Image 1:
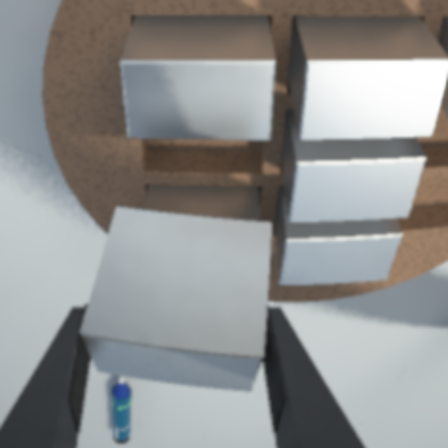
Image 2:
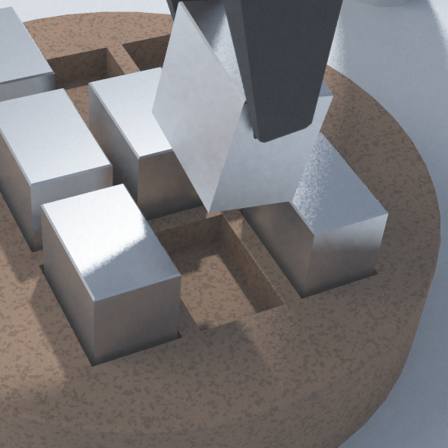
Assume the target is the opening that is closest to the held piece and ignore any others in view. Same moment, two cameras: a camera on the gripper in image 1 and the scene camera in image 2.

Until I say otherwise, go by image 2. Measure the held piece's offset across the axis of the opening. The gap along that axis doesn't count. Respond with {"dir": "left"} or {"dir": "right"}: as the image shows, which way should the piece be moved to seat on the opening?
{"dir": "right"}

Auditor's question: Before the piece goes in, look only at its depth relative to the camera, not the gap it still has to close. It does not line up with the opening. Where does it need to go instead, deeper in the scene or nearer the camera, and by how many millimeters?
Deeper in the scene, 1.3 mm

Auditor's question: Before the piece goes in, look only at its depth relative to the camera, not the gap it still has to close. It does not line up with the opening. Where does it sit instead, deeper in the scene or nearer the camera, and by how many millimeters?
Nearer the camera, 1.3 mm

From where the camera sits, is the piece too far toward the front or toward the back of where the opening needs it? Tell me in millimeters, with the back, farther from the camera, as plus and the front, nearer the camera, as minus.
-1.3 mm

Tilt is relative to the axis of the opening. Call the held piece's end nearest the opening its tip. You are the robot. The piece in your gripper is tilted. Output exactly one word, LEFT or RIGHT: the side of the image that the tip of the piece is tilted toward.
LEFT

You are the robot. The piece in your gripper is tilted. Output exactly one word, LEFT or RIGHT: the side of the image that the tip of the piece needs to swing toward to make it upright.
RIGHT

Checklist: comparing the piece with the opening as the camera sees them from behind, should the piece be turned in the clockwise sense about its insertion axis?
No

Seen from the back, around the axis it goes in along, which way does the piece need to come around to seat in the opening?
Counterclockwise

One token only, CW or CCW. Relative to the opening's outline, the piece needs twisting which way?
CCW
